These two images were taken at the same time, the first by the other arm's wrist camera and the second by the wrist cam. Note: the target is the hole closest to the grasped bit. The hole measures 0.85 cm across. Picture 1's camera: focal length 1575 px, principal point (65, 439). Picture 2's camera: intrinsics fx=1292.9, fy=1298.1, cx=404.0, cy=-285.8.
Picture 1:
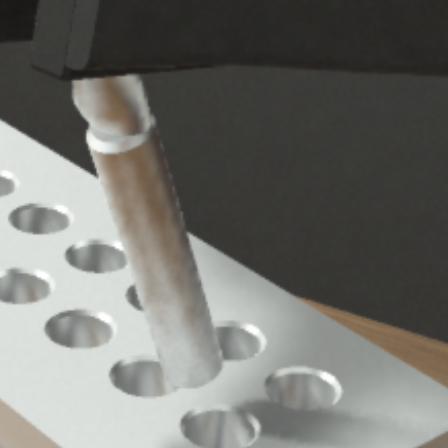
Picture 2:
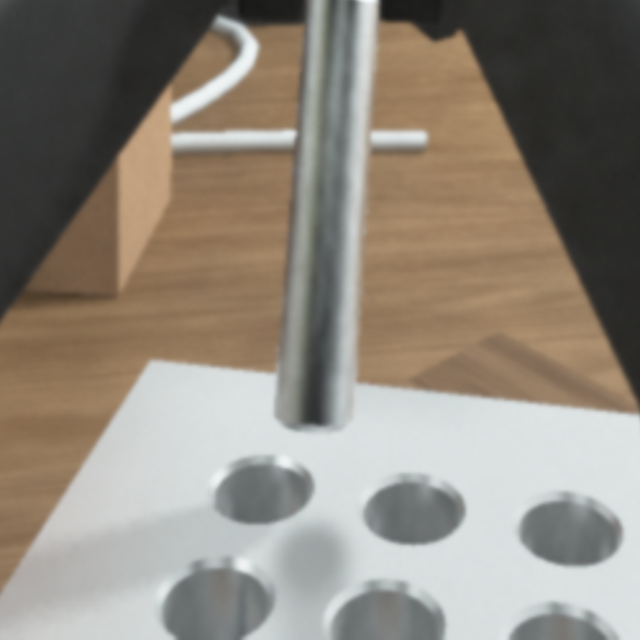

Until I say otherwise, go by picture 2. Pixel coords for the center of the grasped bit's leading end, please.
(312, 425)
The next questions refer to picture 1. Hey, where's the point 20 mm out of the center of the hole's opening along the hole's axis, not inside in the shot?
(231, 283)
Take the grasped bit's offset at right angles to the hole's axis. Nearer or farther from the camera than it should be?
farther
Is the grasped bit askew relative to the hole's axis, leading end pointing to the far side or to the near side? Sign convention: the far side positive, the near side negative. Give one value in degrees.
15
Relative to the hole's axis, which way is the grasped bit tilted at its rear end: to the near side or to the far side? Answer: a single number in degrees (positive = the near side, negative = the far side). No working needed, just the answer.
15
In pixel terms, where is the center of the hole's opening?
(220, 427)
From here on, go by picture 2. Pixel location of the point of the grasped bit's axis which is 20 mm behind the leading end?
(329, 188)
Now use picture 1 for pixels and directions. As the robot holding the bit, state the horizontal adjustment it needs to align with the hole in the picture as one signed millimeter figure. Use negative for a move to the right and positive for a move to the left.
-4 mm
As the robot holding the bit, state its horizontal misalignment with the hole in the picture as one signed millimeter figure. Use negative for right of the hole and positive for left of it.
+4 mm
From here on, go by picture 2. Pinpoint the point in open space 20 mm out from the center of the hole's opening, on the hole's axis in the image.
(264, 271)
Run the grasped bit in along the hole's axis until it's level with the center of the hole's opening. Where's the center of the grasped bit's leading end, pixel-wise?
(311, 490)
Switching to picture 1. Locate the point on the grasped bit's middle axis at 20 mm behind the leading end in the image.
(157, 250)
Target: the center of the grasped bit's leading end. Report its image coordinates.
(194, 369)
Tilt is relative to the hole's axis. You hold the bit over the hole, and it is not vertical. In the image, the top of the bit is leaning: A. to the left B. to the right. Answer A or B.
A
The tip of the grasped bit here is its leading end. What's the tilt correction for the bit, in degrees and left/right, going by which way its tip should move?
14° left
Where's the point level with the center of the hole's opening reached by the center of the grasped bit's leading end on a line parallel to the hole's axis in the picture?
(191, 411)
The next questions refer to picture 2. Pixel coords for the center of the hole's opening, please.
(261, 488)
